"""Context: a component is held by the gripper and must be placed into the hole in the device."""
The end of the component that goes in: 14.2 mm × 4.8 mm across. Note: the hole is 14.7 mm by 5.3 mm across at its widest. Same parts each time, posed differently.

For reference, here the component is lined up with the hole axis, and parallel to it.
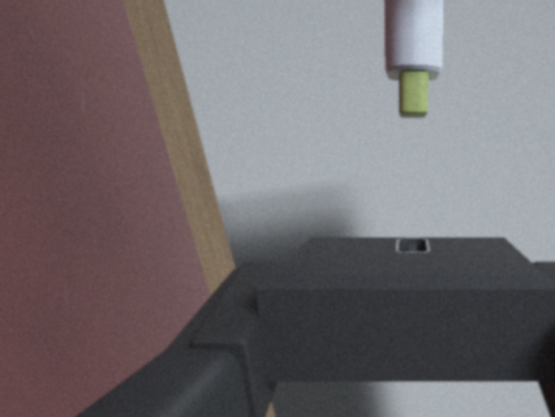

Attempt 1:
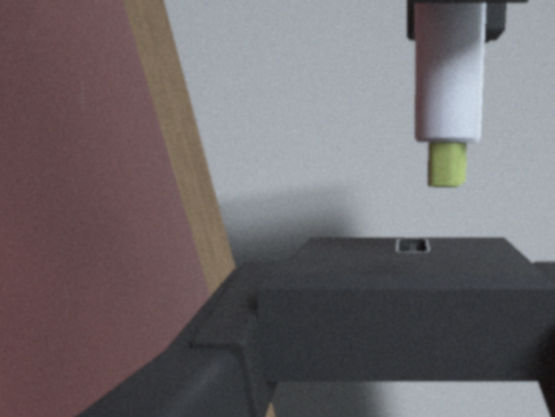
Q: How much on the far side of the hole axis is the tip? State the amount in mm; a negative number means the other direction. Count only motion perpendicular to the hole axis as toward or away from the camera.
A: -11.4
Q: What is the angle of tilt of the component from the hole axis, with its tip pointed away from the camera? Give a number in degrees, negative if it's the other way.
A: 0.0
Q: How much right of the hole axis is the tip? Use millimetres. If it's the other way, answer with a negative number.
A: 5.9
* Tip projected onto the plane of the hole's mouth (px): [445, 257]
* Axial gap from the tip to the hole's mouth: 11.9 mm

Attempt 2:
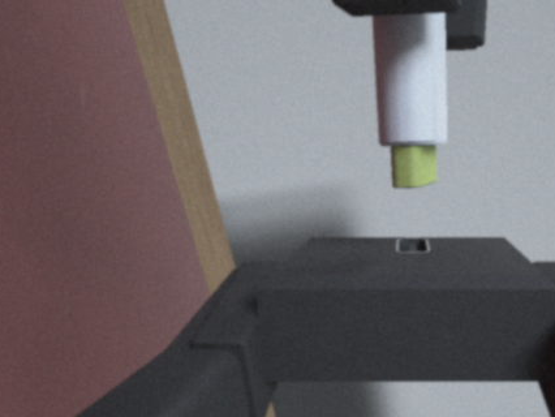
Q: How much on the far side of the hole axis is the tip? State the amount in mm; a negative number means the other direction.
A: -6.6
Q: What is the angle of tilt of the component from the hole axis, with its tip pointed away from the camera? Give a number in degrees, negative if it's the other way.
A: 0.1
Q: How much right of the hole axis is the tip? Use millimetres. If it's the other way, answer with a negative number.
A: 0.5
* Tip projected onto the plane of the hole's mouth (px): [415, 251]
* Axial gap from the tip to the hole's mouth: 11.5 mm

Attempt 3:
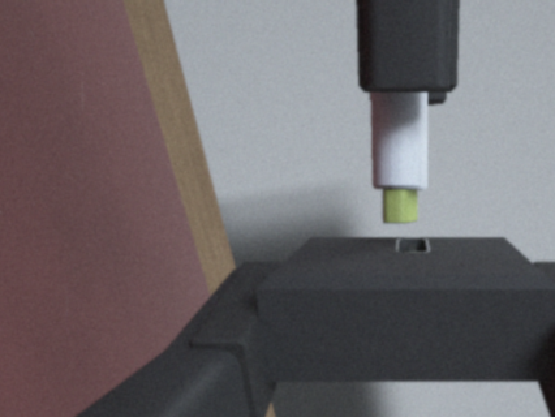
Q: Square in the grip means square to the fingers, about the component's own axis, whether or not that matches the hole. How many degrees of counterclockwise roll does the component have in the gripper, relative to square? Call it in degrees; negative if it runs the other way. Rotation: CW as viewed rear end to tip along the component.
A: -10.8
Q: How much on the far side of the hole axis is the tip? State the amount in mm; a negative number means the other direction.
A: 7.5
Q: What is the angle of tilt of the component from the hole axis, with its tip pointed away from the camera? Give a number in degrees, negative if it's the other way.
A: -5.4
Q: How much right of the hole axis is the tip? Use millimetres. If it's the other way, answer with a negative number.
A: -2.3
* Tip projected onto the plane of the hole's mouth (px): [401, 238]
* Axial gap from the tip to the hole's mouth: 3.3 mm

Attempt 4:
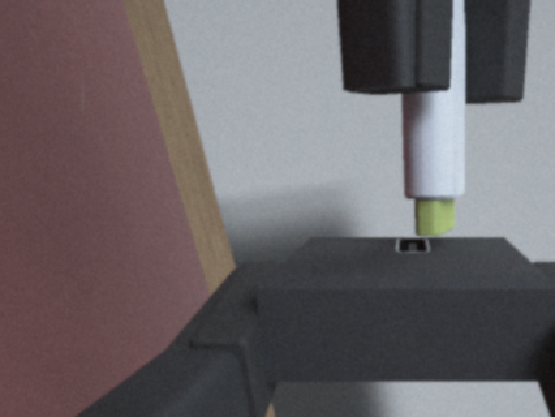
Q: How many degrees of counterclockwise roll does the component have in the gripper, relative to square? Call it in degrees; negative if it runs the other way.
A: 22.1
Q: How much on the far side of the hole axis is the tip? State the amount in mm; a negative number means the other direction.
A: 1.4
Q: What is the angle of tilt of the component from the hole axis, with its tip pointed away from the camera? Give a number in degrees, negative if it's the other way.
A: -1.7
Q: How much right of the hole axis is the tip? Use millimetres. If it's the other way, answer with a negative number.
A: 4.3
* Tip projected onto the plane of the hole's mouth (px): [435, 243]
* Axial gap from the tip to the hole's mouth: 2.4 mm

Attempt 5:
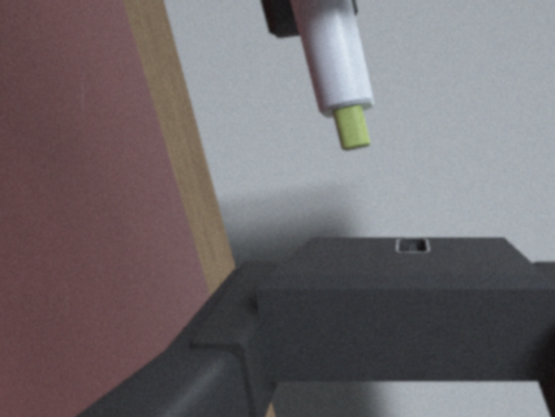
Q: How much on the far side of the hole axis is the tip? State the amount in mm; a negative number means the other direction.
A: 0.8
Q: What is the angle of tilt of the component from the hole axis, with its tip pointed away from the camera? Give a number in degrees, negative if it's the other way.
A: -1.1
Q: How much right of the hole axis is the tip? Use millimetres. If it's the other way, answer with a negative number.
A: -10.0
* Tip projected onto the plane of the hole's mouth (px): [359, 244]
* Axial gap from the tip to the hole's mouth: 17.5 mm

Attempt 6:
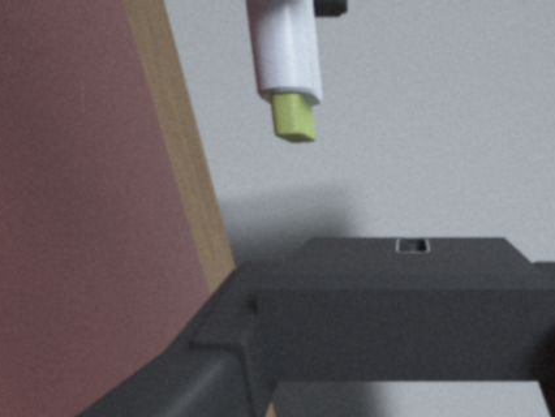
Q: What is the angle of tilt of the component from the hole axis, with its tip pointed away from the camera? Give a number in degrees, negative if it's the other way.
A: -4.8
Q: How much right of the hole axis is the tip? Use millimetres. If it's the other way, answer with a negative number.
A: -20.5
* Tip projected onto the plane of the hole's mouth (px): [303, 246]
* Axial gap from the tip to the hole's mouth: 19.0 mm
